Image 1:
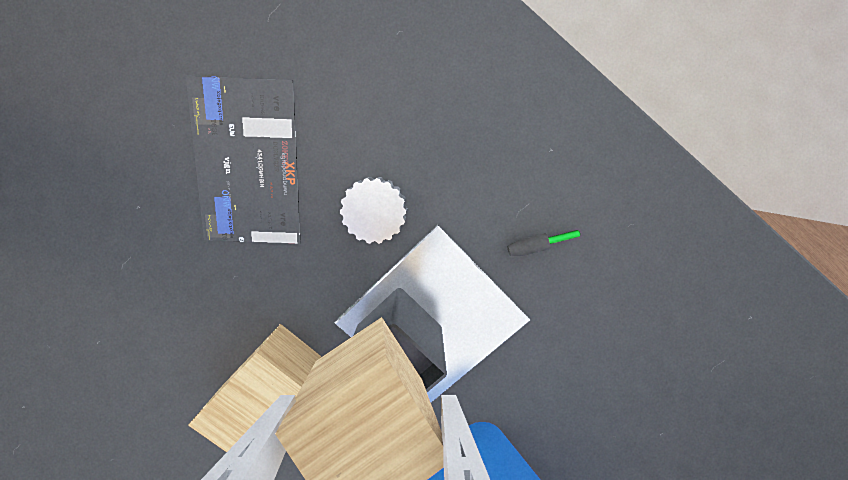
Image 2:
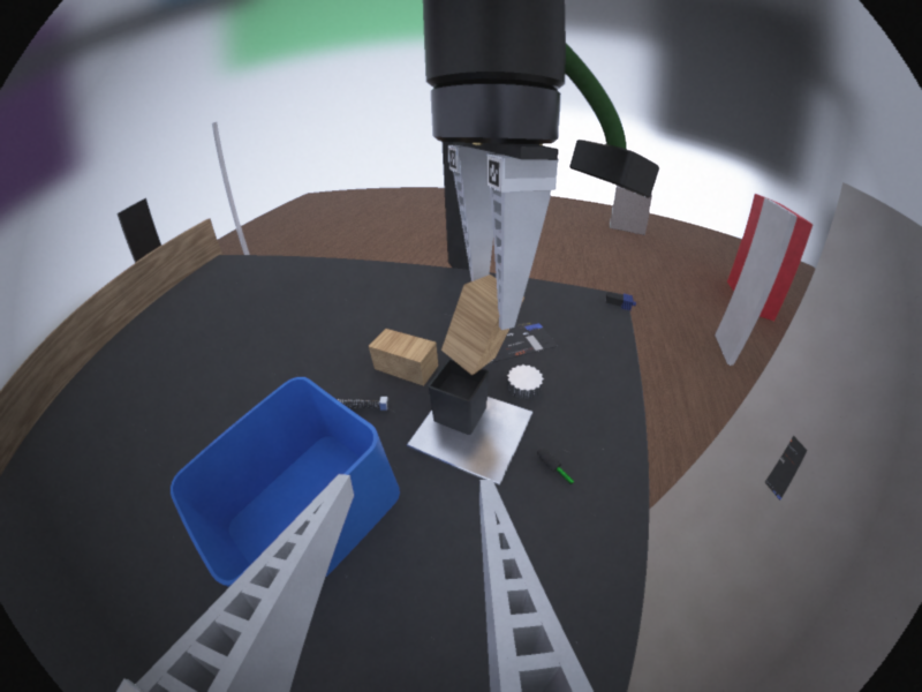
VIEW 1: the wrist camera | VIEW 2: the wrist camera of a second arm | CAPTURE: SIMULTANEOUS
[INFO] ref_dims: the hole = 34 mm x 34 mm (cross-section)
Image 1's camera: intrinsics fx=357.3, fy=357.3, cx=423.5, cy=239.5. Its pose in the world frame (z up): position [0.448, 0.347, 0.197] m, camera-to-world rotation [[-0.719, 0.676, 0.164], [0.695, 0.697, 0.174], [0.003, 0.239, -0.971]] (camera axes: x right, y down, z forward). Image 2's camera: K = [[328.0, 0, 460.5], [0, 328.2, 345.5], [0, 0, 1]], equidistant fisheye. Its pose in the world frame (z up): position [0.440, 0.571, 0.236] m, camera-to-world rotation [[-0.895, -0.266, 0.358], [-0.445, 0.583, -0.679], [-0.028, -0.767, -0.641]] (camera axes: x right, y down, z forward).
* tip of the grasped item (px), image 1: (369, 370)
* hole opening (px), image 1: (393, 373)
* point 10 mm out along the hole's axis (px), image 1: (391, 386)
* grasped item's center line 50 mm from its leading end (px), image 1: (367, 426)
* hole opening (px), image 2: (458, 378)
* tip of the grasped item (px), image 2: (468, 354)
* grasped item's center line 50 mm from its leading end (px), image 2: (490, 303)
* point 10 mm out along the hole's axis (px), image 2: (458, 369)
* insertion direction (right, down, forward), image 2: [0.03, 0.77, 0.64]
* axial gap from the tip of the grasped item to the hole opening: 15.5 mm
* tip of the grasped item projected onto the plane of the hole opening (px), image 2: (469, 368)
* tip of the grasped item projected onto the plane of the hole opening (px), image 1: (374, 350)

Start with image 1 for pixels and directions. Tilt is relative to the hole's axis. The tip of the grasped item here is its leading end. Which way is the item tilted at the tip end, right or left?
Left

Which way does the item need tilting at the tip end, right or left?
Right

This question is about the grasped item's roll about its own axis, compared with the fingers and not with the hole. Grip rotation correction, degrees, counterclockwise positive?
-32.7°

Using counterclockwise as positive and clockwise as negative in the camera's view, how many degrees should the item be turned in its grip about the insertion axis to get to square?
-32.7°

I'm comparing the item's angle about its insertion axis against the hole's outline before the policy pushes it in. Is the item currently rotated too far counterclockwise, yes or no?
No.

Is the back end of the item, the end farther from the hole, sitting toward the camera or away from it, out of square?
Toward the camera

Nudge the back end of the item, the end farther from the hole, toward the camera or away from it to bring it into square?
Away from it

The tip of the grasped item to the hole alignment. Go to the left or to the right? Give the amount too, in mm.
right, 10.4 mm

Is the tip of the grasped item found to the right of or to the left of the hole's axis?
left

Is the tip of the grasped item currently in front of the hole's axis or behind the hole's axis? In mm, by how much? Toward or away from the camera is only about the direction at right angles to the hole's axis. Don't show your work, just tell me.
in front, 10.1 mm

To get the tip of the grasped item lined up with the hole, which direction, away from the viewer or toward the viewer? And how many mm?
away, 10.1 mm

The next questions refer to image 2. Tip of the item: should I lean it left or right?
Right.

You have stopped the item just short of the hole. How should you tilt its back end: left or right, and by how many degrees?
Left, 17.9°
